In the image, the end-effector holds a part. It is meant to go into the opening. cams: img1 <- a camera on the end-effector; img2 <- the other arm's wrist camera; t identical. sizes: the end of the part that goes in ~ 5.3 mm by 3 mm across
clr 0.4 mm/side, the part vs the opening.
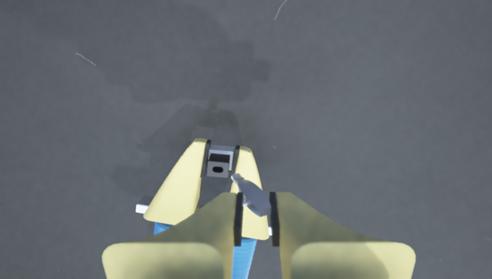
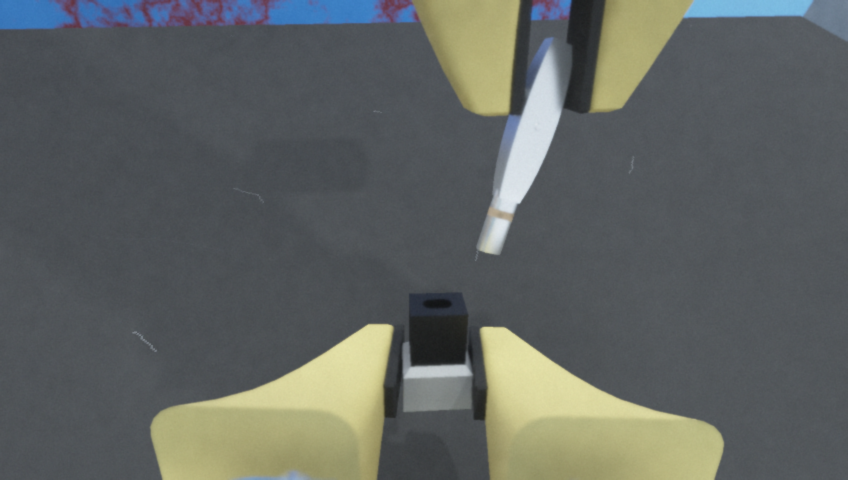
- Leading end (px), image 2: [487, 251]

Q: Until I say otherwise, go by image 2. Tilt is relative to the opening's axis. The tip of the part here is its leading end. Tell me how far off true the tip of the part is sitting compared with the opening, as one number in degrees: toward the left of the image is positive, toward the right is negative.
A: 15.2°

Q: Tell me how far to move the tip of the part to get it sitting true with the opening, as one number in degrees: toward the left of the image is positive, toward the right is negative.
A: -15.2°
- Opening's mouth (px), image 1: [217, 169]
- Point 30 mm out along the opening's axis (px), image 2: [441, 157]
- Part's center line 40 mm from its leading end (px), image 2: [557, 48]

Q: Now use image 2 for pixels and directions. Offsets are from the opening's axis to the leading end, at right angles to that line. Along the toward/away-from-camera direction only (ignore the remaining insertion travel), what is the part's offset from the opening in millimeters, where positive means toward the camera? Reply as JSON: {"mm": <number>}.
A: {"mm": -4}

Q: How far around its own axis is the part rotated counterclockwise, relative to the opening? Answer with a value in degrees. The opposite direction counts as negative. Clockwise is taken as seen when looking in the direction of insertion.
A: +13.3

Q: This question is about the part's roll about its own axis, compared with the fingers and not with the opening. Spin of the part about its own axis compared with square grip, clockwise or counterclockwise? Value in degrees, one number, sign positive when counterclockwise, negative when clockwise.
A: +7.8
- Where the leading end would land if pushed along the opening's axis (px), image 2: [484, 296]

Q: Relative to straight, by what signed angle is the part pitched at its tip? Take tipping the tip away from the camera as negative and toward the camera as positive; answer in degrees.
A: +11.5°

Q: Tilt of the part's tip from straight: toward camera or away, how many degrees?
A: Toward, 11.5°
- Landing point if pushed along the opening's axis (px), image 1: [236, 167]
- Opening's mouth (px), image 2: [437, 303]
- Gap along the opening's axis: 0.011 m
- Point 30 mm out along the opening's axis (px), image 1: [210, 198]
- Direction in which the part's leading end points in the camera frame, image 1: [-0.31, -0.19, 0.93]

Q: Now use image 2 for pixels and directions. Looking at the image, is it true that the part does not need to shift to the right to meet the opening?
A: Yes
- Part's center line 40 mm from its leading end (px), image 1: [264, 210]
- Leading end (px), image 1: [236, 176]

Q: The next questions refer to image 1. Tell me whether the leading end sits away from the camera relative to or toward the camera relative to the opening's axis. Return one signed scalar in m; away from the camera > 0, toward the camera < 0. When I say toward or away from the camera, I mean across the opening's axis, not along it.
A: -0.003

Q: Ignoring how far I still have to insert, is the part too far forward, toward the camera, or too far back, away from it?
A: It's too far forward.

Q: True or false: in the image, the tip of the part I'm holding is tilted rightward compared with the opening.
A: False

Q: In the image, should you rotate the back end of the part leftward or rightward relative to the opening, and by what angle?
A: Leftward, 16.0°
